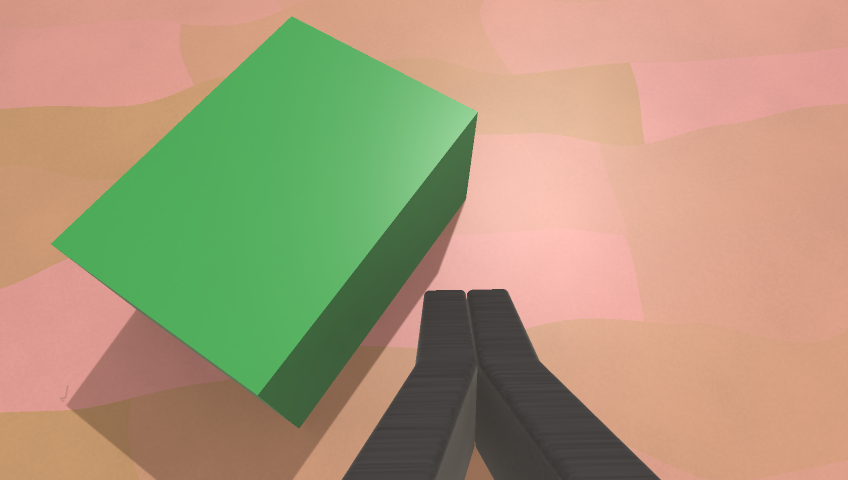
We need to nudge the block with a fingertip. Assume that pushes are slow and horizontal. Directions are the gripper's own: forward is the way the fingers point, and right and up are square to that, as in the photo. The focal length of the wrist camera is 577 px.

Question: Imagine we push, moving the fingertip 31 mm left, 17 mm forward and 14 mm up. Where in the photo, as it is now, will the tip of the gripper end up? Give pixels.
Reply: (325, 241)

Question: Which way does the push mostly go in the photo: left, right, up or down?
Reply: left

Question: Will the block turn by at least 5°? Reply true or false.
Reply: false
